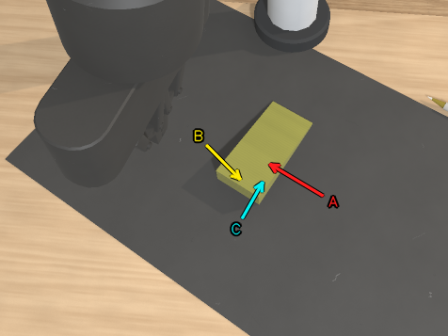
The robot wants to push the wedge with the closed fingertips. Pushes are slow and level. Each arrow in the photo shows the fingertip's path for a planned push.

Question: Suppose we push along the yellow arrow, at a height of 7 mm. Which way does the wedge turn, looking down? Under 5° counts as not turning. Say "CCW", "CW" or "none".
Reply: CCW
